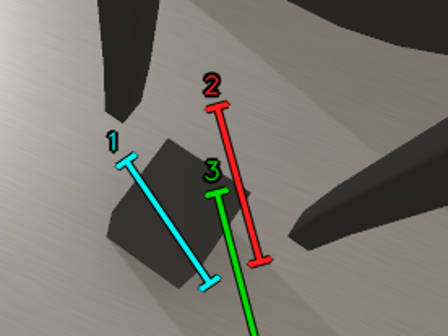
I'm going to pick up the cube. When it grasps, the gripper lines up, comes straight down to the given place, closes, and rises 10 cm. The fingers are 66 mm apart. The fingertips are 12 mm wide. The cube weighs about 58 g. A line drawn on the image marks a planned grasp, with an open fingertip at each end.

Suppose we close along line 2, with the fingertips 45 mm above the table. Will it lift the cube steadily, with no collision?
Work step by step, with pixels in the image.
Open fingertips: (217, 106) and (260, 261)
Way in: clear.
Between the pads: nothing. They close 5 mm short of it.
Answer: No.
